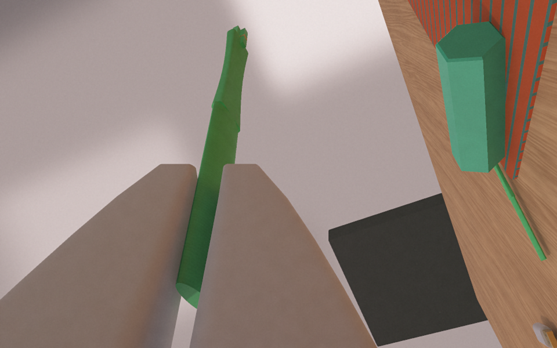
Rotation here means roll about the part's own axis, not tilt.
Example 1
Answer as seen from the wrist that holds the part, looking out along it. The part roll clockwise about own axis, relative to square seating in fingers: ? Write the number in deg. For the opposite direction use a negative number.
-25
